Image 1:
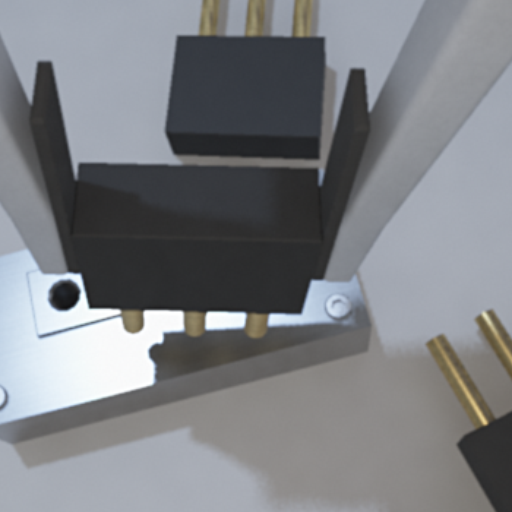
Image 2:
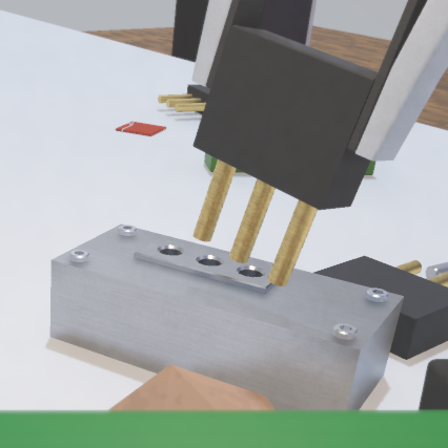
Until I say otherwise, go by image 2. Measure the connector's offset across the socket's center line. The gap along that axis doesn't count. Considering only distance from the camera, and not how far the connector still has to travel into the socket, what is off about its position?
It is too close to the camera
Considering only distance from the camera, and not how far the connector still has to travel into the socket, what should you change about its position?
Move it farther from the camera
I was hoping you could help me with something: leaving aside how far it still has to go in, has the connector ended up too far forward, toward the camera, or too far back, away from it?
forward
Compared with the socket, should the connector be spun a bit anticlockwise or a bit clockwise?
anticlockwise
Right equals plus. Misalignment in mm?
7.0 mm
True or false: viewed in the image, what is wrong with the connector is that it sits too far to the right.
True
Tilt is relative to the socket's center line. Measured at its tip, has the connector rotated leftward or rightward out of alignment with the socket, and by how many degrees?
Leftward, 11.8°
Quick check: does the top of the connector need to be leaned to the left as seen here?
Yes.
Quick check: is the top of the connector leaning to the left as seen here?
No.
